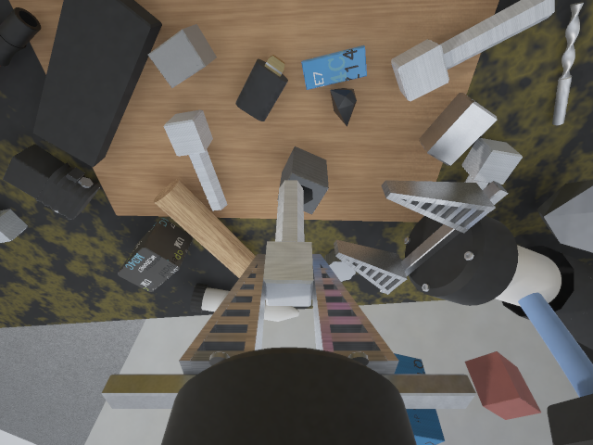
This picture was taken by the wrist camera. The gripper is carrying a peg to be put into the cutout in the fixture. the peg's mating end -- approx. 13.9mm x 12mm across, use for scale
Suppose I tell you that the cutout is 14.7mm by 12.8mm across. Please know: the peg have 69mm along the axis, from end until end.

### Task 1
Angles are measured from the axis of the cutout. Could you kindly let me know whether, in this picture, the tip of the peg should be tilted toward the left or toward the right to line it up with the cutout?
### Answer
The tip should be tilted toward the right.
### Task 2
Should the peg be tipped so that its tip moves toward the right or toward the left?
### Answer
Its tip should move toward the right.
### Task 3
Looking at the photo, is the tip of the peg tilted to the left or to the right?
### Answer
To the left.
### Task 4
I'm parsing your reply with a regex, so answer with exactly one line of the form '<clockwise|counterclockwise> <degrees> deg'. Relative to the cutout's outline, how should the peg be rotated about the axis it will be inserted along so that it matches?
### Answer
clockwise 24 deg
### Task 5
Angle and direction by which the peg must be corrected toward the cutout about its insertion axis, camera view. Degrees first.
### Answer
24° clockwise
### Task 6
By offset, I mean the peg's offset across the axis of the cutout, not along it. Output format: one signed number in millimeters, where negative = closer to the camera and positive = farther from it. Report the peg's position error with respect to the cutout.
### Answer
-10.1
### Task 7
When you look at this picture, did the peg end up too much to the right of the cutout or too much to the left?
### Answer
left
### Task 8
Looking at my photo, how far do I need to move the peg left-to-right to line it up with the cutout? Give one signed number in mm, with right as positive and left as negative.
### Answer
+7.0 mm
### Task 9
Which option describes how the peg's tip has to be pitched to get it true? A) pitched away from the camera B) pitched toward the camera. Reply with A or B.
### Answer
A
